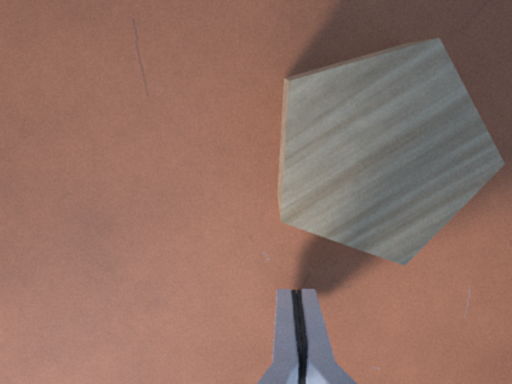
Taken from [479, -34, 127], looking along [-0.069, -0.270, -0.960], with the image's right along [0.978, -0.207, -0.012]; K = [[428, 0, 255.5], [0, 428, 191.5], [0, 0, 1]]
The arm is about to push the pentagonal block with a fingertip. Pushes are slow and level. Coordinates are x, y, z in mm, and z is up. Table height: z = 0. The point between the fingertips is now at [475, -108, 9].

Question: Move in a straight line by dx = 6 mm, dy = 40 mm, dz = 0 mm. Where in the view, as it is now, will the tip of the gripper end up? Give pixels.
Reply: [292, 183]

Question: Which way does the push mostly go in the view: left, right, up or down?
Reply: up

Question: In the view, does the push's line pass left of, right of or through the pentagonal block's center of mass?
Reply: Left of it

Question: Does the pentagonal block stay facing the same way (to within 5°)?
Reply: No

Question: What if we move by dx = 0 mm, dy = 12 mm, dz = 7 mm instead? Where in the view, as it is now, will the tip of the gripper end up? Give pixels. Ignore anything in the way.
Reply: [290, 286]
